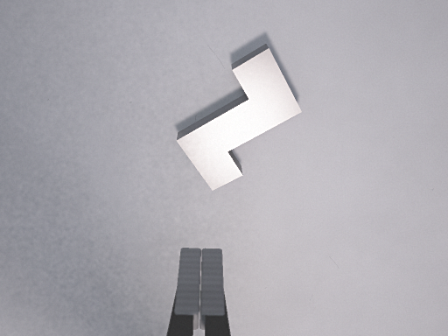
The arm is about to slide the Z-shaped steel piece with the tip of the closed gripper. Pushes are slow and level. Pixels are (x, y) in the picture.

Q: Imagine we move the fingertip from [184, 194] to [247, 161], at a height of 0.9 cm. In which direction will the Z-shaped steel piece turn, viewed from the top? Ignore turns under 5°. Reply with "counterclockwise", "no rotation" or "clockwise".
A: counterclockwise
